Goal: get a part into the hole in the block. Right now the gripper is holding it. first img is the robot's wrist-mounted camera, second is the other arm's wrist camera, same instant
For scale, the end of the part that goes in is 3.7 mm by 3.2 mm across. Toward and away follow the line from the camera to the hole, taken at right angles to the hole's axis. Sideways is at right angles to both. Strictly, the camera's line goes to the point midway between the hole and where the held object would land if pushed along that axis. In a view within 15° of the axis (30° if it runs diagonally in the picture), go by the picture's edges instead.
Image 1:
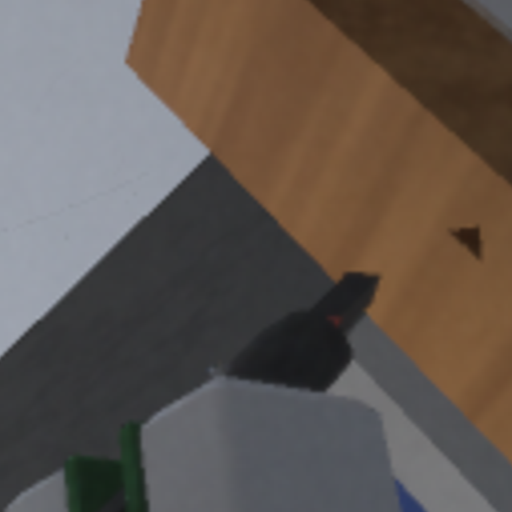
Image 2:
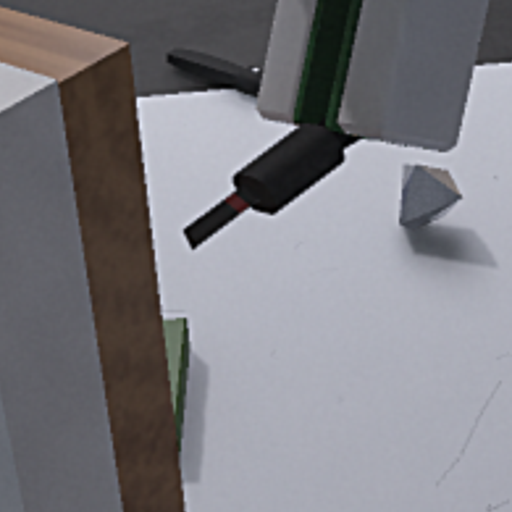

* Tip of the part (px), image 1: [367, 282]
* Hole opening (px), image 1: [469, 240]
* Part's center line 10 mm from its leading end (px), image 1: [316, 335]
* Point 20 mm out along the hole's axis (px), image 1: [321, 332]
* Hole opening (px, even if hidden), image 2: [107, 276]
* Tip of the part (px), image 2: [190, 241]
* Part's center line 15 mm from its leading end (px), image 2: [266, 185]
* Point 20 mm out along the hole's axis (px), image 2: [197, 213]
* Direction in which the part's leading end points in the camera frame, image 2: [-0.75, 0.58, -0.31]
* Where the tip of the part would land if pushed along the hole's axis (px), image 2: [124, 288]
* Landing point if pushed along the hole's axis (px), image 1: [474, 216]
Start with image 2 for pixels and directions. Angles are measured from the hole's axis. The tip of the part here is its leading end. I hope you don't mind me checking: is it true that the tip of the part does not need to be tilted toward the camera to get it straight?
No
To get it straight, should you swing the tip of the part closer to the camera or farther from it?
closer
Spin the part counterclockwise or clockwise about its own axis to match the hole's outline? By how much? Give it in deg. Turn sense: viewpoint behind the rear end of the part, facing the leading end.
Unclear from this view: somewhere between 6° counterclockwise and 39° counterclockwise. A closer look or another angle would help.
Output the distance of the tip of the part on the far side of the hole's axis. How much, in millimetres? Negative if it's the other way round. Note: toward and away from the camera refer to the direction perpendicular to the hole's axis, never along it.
-2
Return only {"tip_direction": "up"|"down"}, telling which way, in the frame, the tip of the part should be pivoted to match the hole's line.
{"tip_direction": "up"}
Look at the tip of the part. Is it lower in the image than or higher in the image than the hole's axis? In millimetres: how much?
3 mm lower
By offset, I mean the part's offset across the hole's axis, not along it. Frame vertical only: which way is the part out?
Toward the bottom
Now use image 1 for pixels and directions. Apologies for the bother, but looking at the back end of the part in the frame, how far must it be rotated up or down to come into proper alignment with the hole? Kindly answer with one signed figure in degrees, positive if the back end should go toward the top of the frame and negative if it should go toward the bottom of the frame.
+10°
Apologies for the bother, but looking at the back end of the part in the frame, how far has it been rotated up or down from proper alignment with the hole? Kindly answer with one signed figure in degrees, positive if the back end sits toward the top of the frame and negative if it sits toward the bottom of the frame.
-10°
